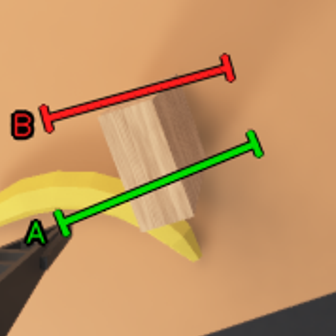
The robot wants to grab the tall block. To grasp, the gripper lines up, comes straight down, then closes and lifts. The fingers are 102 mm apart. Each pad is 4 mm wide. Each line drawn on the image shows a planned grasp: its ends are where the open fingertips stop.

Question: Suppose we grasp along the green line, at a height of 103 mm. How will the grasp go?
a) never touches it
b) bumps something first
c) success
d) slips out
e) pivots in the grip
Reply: a
